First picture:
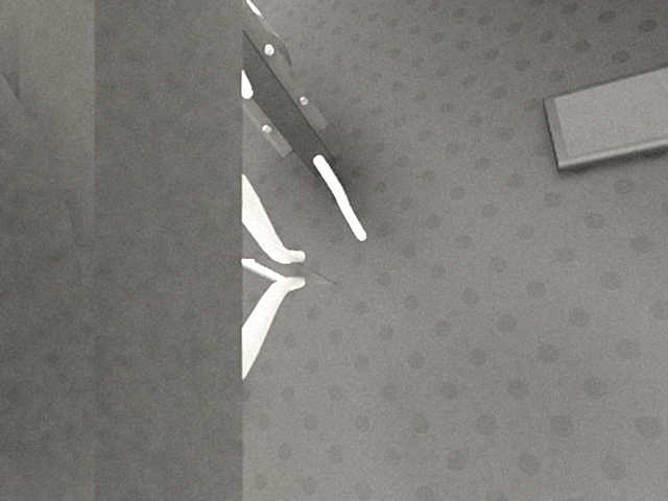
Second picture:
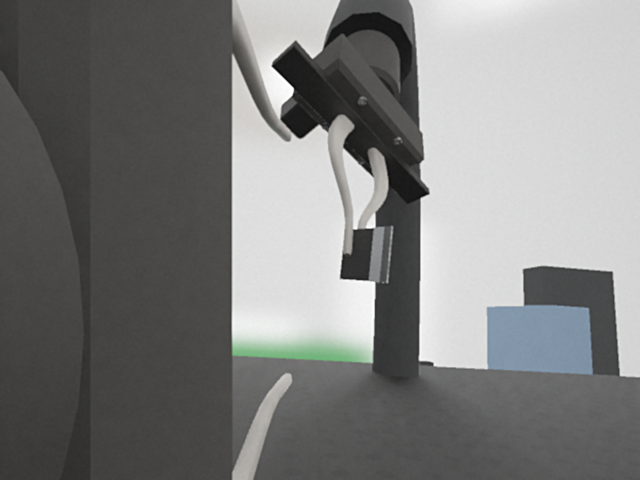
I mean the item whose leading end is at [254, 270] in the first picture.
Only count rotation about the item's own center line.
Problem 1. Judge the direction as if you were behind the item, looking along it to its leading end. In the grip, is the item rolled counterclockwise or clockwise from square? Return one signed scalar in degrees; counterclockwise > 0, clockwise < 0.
-20
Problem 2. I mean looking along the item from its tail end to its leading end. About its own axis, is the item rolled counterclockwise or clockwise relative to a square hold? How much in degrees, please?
clockwise, 20°
